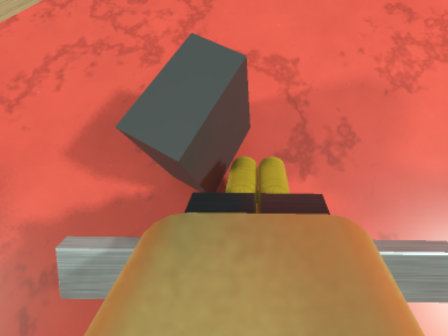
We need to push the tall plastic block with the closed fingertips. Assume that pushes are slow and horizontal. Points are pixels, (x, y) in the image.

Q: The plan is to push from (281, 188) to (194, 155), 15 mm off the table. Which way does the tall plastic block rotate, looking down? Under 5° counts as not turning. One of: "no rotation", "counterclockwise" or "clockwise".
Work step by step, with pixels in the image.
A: In the image, it goes mostly left.
The center of mass is at (203, 127). Projected to the push's height, it's at (210, 144).
The push's line passes below the center of mass.
Pushing left, below the center of mass, turns it clockwise.
Answer: clockwise
